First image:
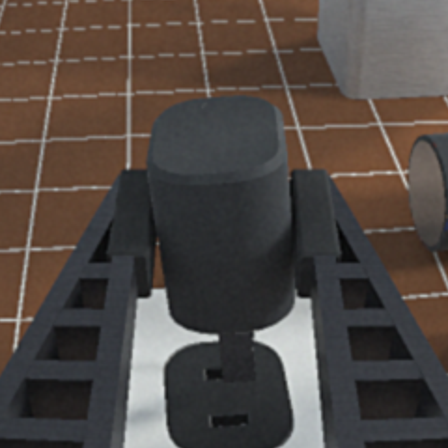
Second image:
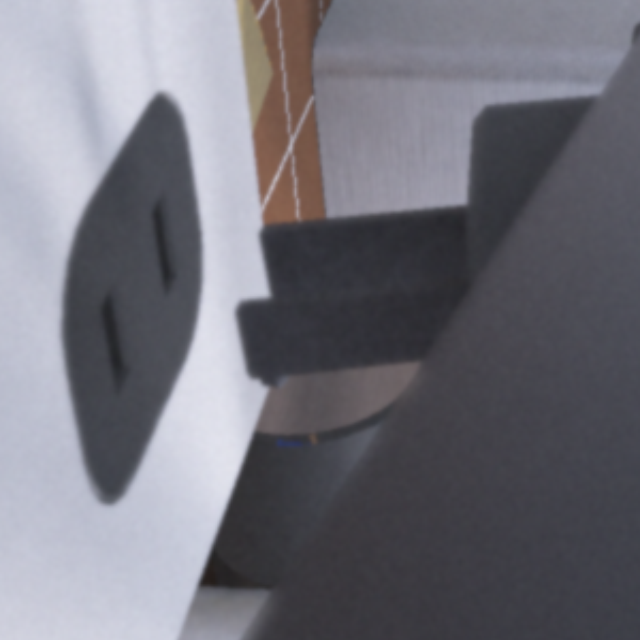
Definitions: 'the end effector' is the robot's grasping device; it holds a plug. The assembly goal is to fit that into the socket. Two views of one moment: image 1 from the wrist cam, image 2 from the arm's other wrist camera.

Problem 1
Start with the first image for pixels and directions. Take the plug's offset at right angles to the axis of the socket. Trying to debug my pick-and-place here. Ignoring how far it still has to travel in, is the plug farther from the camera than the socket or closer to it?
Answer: Farther
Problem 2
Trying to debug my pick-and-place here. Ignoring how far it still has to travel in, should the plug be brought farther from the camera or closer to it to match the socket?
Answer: Closer
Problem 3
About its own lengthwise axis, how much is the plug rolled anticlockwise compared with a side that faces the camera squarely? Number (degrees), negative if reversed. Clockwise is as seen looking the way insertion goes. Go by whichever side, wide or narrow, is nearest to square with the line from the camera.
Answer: -3
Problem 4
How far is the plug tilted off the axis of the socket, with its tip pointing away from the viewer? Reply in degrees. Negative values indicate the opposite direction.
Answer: -6
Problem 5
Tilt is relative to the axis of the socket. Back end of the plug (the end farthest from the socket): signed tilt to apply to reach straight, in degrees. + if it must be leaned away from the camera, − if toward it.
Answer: -6°
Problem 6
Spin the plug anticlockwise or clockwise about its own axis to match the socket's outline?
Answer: anticlockwise
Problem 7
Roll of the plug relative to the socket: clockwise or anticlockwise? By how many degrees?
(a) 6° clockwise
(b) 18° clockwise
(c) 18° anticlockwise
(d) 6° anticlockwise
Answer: a
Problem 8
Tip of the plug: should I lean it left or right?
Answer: Left.
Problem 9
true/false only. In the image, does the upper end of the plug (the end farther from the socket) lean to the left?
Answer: true
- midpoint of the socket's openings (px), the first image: (227, 395)
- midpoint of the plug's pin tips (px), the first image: (239, 359)
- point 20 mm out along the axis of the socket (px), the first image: (227, 325)
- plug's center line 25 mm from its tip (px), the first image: (228, 256)
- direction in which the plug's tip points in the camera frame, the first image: [0.09, 0.87, 0.48]
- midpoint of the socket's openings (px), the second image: (141, 289)
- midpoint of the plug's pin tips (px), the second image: (253, 299)
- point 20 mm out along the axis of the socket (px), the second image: (400, 294)
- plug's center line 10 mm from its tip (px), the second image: (379, 286)
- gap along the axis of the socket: 7.6 mm
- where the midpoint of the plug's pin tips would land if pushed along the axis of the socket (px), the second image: (156, 297)
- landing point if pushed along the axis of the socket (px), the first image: (239, 384)
